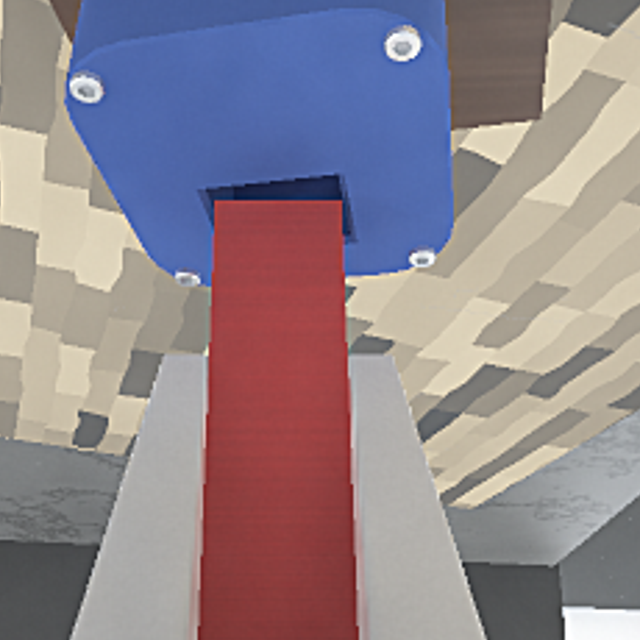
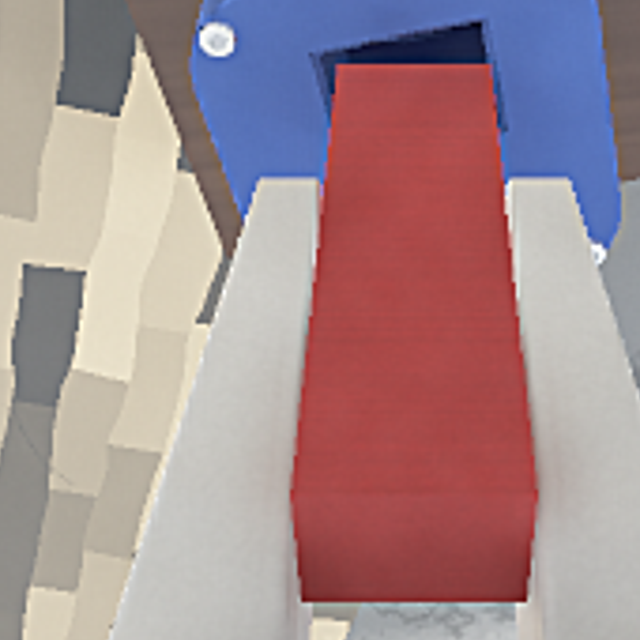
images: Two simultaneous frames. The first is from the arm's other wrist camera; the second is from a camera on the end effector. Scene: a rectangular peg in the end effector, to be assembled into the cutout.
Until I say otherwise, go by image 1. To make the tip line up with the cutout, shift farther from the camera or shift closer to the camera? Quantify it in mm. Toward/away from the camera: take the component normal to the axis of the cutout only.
Farther, 0.9 mm
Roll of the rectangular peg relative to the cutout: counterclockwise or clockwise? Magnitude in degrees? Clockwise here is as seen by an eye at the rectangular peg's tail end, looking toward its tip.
Clockwise, 12 degrees
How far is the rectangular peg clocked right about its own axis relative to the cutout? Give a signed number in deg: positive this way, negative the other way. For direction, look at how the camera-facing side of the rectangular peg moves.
12
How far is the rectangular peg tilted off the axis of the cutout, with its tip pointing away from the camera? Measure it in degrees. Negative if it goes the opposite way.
0
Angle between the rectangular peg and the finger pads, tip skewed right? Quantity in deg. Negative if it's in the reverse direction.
0
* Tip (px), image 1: (278,228)
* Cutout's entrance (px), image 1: (280,217)
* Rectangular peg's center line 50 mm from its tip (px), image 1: (278,530)
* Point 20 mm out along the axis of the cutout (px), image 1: (274,323)
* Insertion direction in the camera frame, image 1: [0.04, -0.90, 0.42]
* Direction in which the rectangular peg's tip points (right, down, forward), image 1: [0.00, -0.91, 0.42]
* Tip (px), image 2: (414,111)
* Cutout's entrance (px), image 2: (411,93)
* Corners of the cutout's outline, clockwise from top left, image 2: (318,58), (481,24), (500,127), (347,157)
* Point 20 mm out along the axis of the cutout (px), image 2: (418,179)
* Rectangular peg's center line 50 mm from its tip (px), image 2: (414,380)
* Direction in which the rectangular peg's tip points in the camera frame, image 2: [0.00, -0.61, 0.79]
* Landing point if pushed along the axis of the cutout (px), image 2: (413,99)
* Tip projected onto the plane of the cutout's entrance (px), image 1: (278,213)
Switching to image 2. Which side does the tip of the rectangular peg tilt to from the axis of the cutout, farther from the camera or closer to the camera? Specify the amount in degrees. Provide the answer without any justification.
0 degrees
